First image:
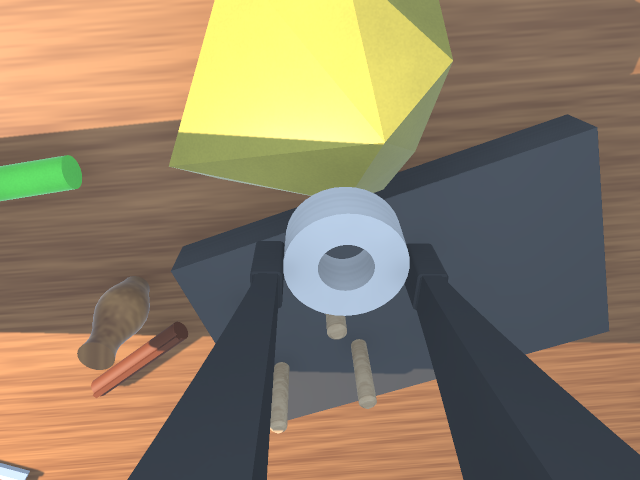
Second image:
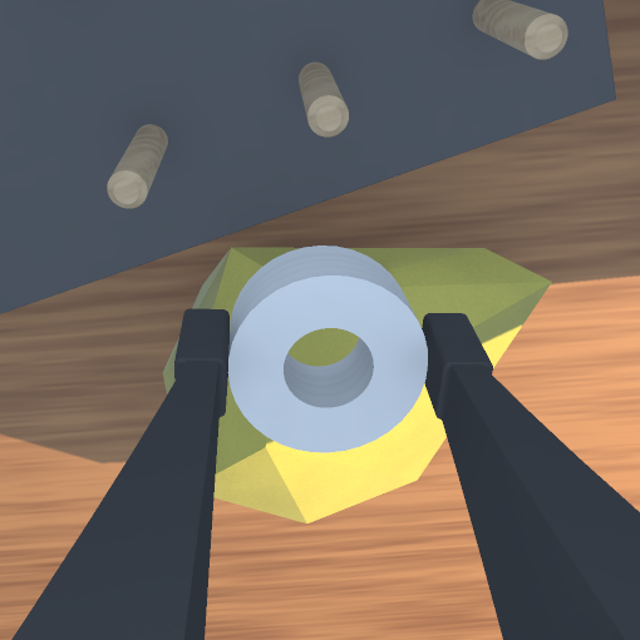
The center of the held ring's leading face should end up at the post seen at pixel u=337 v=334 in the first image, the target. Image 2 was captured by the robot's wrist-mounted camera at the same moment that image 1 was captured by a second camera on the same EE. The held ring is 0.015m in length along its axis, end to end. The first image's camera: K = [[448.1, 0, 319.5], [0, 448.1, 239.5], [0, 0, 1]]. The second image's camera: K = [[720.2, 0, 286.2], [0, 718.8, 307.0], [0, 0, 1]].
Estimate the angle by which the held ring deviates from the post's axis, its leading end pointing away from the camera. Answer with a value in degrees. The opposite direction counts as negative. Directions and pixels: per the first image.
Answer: -5
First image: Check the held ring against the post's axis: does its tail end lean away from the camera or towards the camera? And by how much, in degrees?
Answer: away, 5 degrees
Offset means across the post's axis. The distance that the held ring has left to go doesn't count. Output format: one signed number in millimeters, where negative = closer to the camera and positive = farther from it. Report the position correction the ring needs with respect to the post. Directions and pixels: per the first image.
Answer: 39
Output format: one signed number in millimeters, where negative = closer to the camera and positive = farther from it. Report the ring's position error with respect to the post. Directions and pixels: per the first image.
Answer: -39
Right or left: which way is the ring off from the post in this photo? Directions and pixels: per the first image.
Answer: It's off to the right.
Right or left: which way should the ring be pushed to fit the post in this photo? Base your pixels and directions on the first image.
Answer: It should be pushed to the left.
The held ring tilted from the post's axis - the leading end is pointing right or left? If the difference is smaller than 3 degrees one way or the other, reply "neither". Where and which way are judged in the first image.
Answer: neither
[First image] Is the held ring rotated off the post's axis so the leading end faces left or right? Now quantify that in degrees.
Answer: right, 2 degrees
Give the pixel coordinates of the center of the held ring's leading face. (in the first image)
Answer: (343, 237)
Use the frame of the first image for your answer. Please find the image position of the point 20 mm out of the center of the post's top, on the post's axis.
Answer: (341, 377)
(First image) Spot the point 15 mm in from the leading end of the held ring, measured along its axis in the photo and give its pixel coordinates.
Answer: (346, 268)
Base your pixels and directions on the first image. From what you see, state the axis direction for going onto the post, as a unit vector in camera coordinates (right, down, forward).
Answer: [-0.03, -0.47, 0.88]
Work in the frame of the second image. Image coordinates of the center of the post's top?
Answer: (328, 118)
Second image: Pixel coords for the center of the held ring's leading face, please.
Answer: (320, 330)
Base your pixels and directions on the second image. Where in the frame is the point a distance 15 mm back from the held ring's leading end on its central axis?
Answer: (328, 368)
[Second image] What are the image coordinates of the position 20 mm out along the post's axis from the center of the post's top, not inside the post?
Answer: (340, 152)
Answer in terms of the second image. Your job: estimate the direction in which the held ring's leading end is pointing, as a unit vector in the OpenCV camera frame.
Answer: [-0.05, -0.40, 0.92]
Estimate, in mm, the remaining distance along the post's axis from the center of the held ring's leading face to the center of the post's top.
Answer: 3 mm
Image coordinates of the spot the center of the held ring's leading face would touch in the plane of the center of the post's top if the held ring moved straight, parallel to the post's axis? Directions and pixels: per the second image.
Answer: (319, 322)
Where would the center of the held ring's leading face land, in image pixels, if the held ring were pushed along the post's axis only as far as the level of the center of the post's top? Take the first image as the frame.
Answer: (342, 233)
